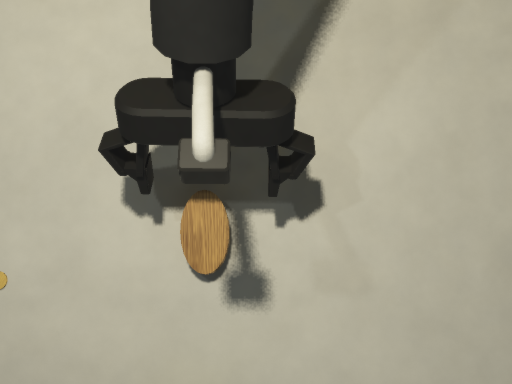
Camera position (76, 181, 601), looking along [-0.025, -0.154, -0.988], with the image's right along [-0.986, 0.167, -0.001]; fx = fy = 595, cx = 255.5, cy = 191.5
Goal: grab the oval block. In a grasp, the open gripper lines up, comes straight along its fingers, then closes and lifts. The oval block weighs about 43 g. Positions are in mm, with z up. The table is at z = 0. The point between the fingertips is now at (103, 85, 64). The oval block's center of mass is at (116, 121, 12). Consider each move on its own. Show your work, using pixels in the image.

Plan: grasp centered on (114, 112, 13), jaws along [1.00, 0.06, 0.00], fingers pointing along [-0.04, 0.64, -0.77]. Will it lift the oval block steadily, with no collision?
Open fingertips: (154, 235) and (258, 211)
Their height above the table: 13 mm
Way in: clear.
The fingers overlap it by 24 mm from their tips.
Width at the pads: 48 mm
Once gripped, the pads press on it head-on.
Weight: about 43 g
Center of mass: (205, 232)
The pads can hold that.
Answer: Yes.

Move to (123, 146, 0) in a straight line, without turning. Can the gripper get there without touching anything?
Path of the gripper's tip: (209, 187) to (203, 259)
Height above the table: 64 mm to 0 mm
After 80 mm, a finger hits the table at (265, 244).
Answer: No

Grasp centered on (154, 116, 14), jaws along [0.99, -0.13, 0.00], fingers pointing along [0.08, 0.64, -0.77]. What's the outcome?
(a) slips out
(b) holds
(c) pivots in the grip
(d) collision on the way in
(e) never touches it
Open fingertips: (113, 236) and (220, 231)
Their height above the table: 14 mm
Way in: a finger hits the oval block at (224, 207).
Answer: d
